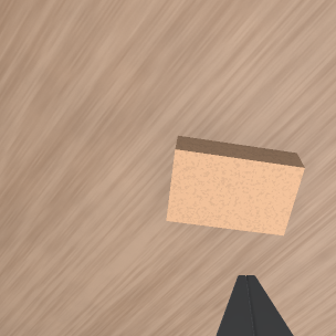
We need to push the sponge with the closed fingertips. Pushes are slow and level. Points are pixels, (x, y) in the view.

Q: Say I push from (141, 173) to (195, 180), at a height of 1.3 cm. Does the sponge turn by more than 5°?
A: No
